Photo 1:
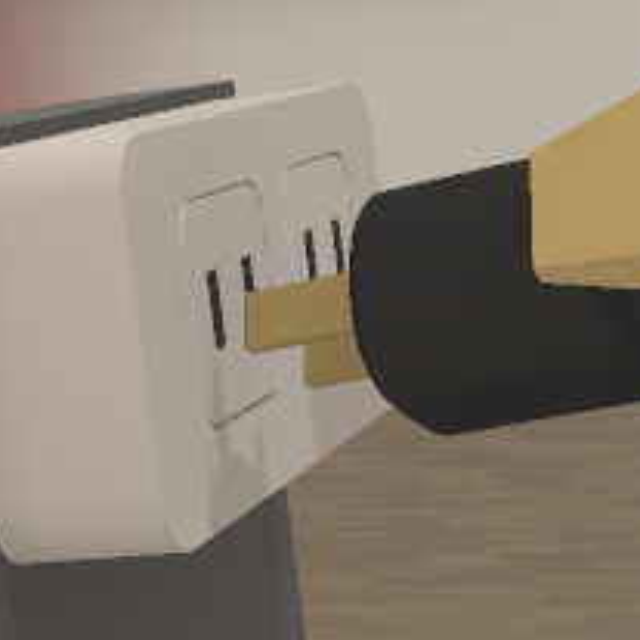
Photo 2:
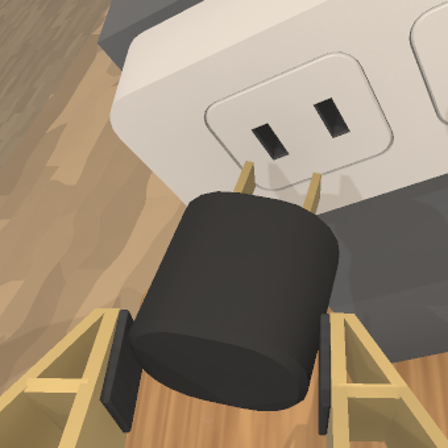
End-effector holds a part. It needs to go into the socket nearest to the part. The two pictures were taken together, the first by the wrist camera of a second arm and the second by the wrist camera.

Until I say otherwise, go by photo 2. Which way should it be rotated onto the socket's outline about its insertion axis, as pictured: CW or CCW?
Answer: CCW
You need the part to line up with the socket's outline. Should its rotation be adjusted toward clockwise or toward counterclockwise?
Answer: It should be adjusted toward counterclockwise.
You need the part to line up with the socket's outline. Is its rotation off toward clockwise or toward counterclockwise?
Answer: It's off toward clockwise.
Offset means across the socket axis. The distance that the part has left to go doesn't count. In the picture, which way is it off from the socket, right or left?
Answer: left
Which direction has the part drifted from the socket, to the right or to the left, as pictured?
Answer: It has drifted to the left.
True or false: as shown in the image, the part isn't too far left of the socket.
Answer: False
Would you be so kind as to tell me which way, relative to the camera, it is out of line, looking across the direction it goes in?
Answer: Away from the camera
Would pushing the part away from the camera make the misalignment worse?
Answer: Yes
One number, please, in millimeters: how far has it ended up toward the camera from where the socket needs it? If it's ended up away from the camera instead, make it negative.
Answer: -6.4 mm
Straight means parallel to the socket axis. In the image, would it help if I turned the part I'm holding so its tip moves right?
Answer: No
